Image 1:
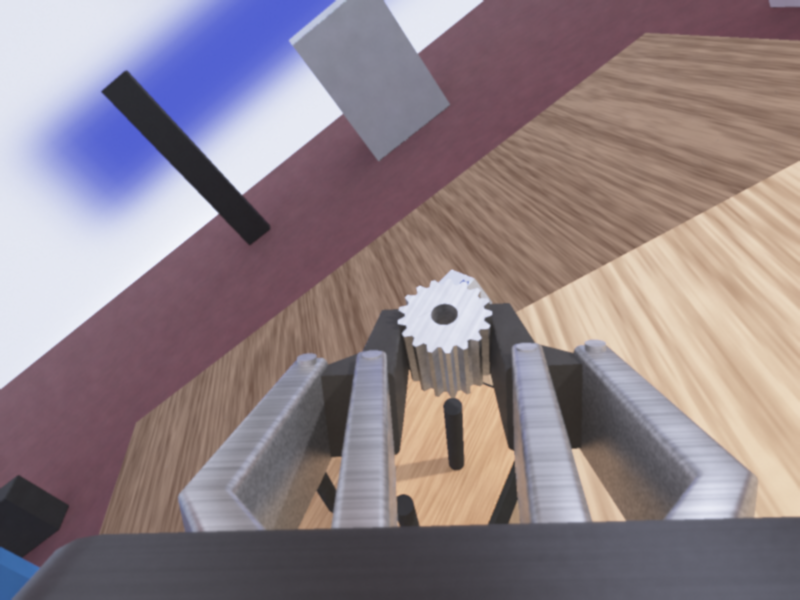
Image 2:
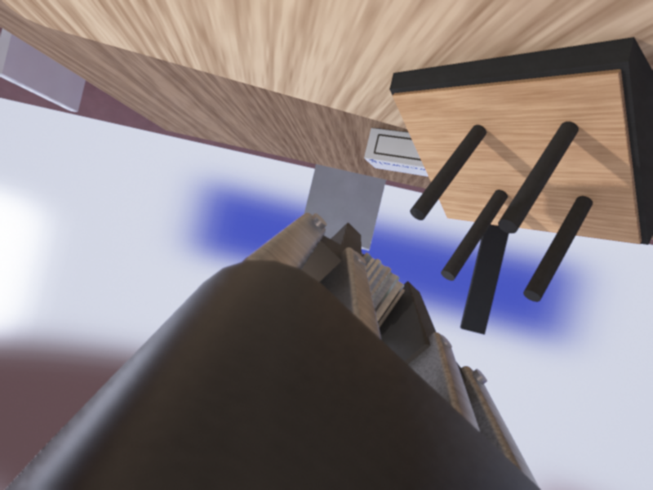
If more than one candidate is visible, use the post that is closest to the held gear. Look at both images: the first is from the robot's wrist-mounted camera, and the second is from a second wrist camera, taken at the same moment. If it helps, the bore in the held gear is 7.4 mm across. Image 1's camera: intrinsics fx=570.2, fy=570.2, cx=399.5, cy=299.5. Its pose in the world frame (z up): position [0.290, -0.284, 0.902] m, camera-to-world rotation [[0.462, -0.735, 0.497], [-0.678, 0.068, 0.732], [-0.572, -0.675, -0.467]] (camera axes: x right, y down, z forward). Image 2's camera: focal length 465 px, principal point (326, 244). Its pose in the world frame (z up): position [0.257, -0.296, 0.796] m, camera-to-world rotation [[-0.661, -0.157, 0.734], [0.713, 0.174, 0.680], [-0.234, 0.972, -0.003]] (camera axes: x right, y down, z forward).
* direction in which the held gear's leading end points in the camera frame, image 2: [0.59, -0.74, 0.32]
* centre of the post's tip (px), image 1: (452, 406)
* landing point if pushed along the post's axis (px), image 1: (452, 406)
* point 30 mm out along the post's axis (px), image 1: (449, 361)
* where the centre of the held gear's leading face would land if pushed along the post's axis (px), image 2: (417, 214)
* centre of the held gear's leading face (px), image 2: (374, 271)
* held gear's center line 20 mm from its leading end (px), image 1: (445, 320)
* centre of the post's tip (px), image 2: (417, 214)

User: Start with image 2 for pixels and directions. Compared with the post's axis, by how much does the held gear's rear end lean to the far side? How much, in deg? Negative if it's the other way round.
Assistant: +3

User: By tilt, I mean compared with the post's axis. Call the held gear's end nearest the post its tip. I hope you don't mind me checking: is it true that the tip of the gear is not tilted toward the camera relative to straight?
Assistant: No
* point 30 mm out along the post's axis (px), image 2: (374, 271)

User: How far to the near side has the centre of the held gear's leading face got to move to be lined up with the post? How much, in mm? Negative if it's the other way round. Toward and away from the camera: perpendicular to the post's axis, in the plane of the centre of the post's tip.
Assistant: 0.0
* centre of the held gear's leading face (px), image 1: (449, 360)
